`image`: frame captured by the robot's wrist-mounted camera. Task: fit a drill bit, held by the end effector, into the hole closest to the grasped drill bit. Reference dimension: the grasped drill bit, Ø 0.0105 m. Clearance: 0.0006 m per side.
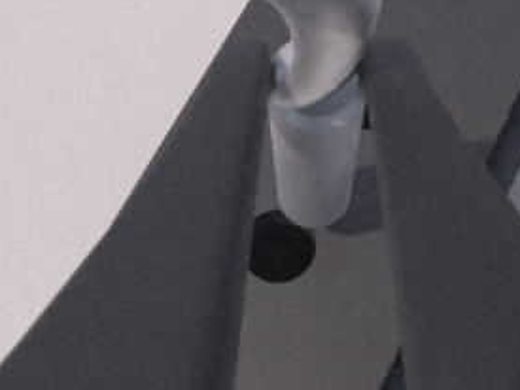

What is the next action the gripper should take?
Swing the drill bit's rear end 5° further from the camera, pivoting on its bottom. Shift the drill bit 6.6 mm to the left and 3.6 mm nearer to the camera. Then slide it straight in.
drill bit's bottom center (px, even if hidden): [314, 194]
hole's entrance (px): [278, 245]
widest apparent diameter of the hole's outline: 76 px
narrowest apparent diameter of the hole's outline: 73 px
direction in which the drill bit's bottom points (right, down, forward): [-0.01, 0.36, 0.93]
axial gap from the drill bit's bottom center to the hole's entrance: 9.9 mm
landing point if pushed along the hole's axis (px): [316, 215]
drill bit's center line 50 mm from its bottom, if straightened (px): [296, 32]
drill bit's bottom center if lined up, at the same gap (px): [273, 226]
